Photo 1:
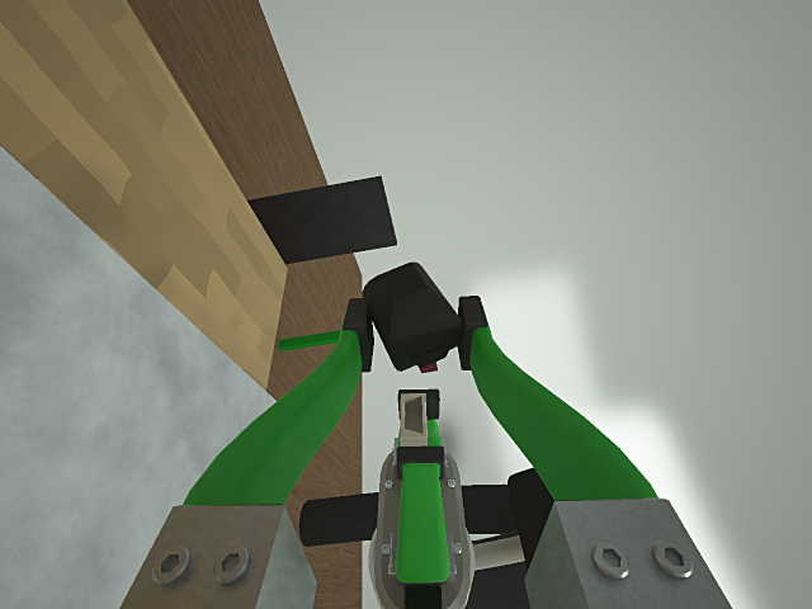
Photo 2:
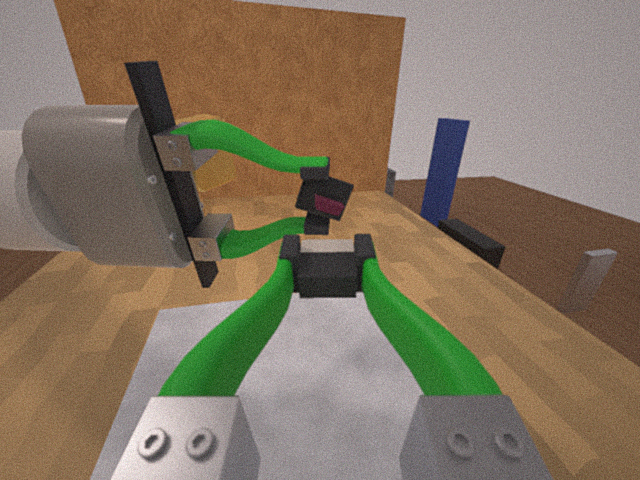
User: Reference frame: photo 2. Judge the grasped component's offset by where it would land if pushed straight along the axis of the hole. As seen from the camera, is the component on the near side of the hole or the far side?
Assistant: near

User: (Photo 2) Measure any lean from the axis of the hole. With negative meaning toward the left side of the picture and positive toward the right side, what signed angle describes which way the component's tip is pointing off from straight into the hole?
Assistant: +7°

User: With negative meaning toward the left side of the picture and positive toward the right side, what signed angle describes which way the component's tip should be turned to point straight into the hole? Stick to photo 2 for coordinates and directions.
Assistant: -7°

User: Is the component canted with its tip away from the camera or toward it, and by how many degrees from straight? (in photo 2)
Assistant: Tip toward the camera, 9°

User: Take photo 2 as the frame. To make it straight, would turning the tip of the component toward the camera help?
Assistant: No

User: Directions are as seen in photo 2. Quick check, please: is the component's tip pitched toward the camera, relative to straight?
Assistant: Yes

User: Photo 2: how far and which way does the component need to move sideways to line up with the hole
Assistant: 1.3 mm left

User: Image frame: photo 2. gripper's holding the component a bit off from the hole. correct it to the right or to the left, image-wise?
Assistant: to the left
